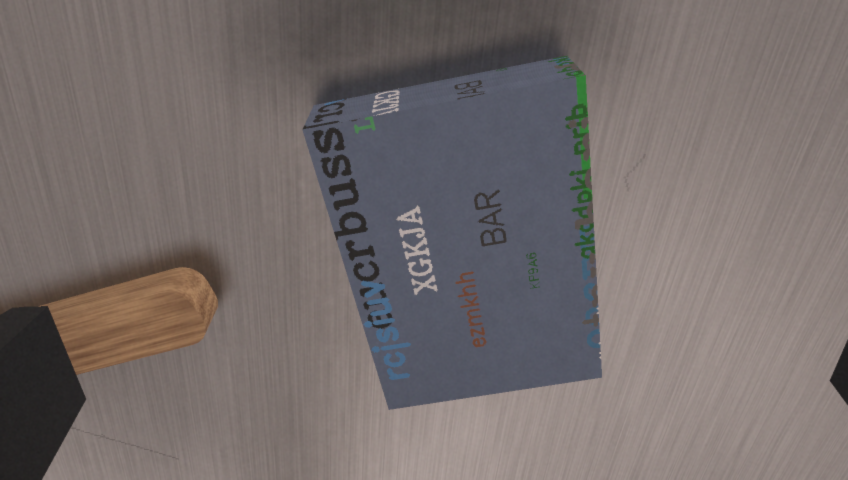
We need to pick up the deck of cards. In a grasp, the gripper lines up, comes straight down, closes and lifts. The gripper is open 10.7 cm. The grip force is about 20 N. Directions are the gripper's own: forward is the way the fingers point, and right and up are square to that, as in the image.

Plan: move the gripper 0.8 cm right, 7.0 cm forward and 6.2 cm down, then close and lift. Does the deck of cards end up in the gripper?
Yes

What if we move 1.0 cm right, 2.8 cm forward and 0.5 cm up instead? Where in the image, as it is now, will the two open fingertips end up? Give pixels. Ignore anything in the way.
(199, 223) and (815, 208)

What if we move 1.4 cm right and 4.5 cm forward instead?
(251, 203) and (779, 191)
